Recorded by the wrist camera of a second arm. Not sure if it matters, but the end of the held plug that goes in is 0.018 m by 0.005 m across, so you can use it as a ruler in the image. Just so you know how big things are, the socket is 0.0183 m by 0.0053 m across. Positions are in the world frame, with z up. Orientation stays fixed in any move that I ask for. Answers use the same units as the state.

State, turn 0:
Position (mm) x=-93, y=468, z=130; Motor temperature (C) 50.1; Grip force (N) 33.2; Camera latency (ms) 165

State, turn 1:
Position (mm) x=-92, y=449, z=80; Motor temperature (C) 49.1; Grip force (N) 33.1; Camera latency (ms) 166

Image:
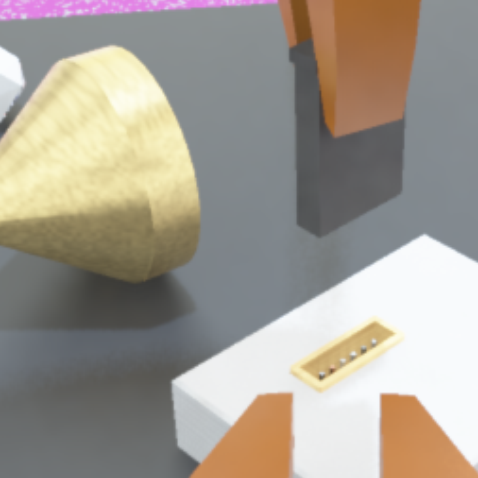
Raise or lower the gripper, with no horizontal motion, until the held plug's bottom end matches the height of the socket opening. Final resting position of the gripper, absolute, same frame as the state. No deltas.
x=-92, y=449, z=52
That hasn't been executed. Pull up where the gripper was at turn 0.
x=-93, y=468, z=130
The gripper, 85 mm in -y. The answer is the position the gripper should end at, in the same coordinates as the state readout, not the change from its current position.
x=-92, y=364, z=80
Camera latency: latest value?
166 ms
